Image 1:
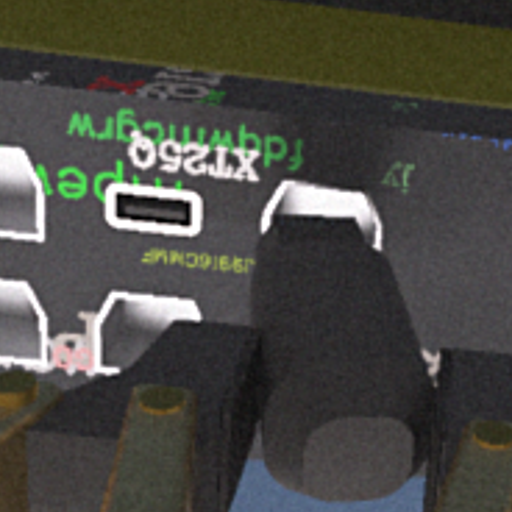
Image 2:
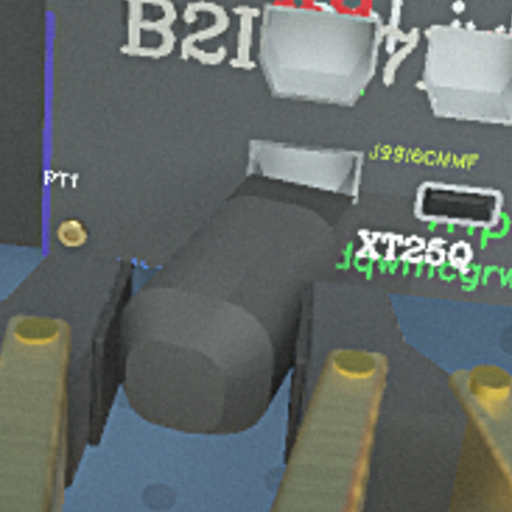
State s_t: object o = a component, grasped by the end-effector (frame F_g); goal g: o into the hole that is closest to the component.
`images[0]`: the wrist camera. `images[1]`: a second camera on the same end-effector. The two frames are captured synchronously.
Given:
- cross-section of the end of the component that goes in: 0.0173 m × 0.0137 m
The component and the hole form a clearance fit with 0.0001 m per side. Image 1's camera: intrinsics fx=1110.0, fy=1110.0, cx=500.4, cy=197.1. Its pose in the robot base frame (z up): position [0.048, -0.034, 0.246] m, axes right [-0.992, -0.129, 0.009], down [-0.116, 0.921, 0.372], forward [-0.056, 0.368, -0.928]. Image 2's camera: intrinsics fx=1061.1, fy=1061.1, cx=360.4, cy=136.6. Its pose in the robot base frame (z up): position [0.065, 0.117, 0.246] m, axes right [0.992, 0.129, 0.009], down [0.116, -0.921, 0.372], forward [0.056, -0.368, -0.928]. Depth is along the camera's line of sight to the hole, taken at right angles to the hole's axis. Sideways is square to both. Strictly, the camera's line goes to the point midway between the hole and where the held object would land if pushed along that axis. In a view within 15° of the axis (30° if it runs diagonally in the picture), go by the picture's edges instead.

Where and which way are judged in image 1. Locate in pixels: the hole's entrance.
(322, 228)
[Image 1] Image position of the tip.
(312, 254)
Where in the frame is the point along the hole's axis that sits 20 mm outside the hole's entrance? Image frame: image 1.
(303, 283)
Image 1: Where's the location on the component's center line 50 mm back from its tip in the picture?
(357, 455)
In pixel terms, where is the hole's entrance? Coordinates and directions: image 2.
(302, 187)
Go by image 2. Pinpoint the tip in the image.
(298, 222)
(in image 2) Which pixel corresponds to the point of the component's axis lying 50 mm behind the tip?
(177, 383)
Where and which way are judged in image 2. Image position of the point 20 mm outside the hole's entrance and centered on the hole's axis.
(296, 240)
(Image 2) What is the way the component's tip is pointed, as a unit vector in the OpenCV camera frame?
[0.23, -0.31, 0.92]
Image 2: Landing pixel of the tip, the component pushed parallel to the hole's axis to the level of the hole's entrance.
(301, 191)
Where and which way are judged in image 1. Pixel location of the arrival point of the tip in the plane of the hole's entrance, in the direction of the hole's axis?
(322, 224)
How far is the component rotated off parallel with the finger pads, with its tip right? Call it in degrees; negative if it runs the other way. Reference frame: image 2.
14
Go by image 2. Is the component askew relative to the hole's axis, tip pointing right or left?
right
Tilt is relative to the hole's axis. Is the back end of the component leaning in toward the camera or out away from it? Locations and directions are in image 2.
toward
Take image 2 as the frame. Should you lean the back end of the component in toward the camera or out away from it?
away
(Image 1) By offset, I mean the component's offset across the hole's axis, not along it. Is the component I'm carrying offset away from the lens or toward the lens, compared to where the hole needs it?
It's offset toward the lens.
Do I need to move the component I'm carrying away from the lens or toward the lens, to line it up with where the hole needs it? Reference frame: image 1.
I need to move it away from the lens.
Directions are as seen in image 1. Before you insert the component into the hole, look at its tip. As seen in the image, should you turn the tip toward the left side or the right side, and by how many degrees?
The right side, 14 degrees
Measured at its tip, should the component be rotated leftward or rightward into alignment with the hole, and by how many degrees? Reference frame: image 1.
Rightward, 14°
